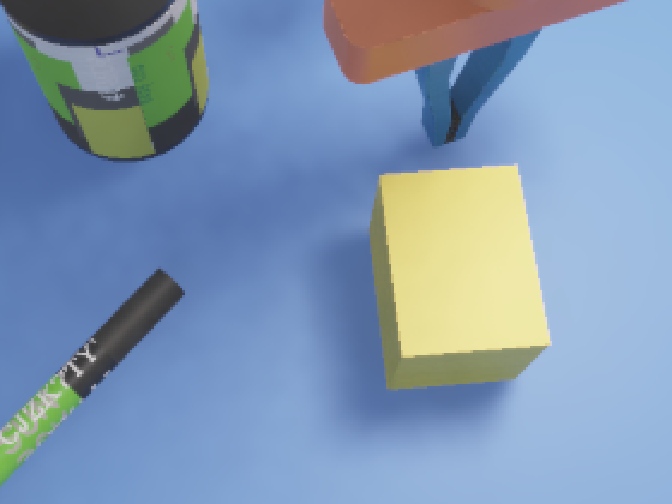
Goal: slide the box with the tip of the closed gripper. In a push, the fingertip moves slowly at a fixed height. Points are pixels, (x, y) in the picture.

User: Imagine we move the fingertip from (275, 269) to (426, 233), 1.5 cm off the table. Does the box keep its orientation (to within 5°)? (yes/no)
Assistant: no
